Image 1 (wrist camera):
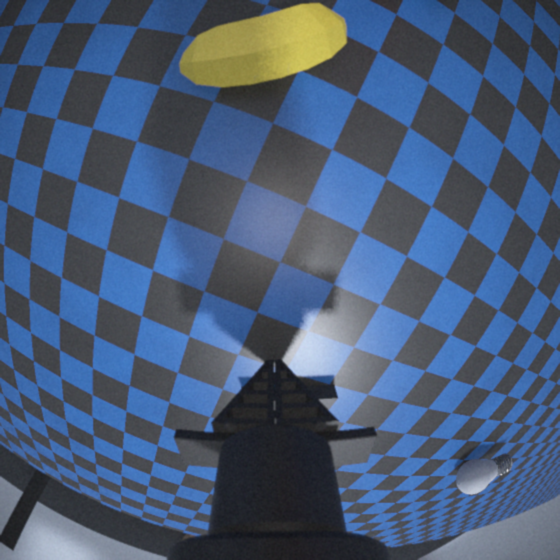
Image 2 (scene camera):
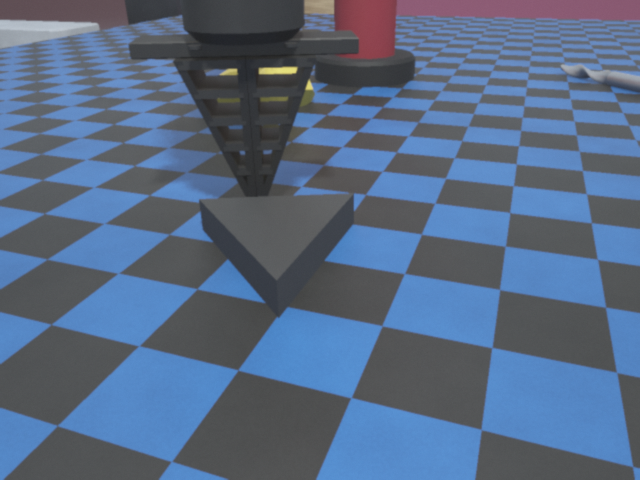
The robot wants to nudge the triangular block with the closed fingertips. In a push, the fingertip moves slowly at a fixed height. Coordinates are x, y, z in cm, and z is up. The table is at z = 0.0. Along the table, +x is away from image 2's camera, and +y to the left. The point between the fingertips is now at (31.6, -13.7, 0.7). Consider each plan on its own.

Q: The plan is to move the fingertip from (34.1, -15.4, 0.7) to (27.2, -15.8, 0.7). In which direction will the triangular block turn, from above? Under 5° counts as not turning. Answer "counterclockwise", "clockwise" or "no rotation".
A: clockwise

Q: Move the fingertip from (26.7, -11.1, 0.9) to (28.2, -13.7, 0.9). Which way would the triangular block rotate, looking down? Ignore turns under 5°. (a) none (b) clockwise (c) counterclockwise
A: b

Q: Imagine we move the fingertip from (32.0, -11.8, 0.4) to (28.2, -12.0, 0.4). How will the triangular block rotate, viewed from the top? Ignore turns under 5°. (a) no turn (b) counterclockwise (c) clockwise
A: b

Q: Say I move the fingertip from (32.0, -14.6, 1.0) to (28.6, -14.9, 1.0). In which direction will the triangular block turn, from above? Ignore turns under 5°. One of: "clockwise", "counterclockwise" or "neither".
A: neither

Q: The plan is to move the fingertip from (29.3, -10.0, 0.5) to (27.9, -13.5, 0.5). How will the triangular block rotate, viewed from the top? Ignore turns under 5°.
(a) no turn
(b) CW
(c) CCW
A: b

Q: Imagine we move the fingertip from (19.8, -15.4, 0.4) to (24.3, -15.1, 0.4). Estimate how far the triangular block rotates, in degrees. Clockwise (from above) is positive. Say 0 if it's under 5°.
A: 0
